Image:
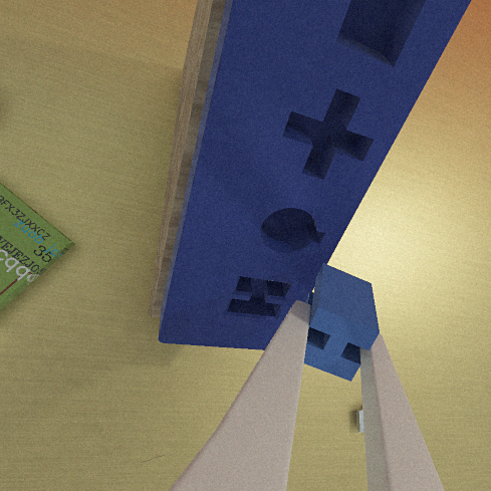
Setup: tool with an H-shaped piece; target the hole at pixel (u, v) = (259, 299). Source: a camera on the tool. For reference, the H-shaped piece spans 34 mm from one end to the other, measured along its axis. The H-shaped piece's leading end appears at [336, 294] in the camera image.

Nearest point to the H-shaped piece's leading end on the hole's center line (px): [261, 321]
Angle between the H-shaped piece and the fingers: 0°
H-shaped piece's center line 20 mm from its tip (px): [336, 322]
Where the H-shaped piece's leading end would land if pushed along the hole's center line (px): [330, 274]

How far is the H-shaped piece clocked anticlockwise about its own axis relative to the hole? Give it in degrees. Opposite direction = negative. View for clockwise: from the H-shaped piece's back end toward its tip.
-2

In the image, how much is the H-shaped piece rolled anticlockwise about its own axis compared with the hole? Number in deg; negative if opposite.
-2

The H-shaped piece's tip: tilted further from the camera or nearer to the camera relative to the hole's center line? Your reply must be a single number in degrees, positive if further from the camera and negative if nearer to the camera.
24

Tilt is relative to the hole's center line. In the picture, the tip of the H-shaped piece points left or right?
right

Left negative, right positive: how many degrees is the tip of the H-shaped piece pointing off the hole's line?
11°
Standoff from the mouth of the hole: 11 mm

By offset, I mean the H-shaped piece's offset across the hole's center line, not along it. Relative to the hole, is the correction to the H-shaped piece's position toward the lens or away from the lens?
Away from the lens

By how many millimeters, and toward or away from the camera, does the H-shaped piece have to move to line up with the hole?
6 mm away from the camera.
